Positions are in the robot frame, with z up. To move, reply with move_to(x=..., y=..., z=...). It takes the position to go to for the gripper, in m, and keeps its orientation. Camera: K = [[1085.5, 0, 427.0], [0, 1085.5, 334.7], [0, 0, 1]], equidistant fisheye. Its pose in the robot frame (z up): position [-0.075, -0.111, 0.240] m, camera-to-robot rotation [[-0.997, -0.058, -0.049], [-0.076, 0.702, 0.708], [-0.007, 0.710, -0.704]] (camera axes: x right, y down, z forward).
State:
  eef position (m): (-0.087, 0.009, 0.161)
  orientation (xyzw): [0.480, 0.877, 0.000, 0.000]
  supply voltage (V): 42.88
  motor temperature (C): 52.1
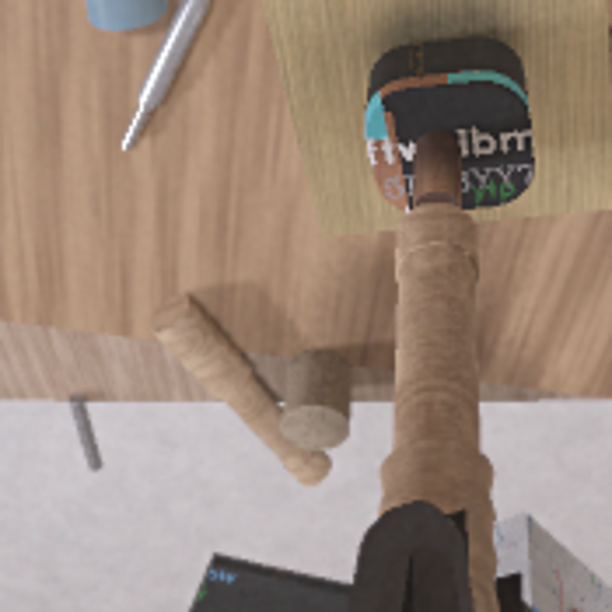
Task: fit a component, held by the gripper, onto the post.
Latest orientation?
[0.480, 0.877, 0.000, 0.000]
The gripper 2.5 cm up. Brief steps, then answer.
Now at (-0.087, 0.009, 0.161)
Move by (0.000, 0.000, 0.025)
x: -0.087 + 0.000 = -0.087
y: 0.009 + 0.000 = 0.009
z: 0.161 + 0.025 = 0.186
Answer: move_to(x=-0.087, y=0.009, z=0.186)
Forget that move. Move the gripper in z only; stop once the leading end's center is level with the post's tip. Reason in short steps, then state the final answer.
Now at (-0.087, 0.009, 0.161)
Move by (0.000, 0.000, -0.006)
x: -0.087 + 0.000 = -0.087
y: 0.009 + 0.000 = 0.009
z: 0.161 - 0.006 = 0.155
Answer: move_to(x=-0.087, y=0.009, z=0.155)
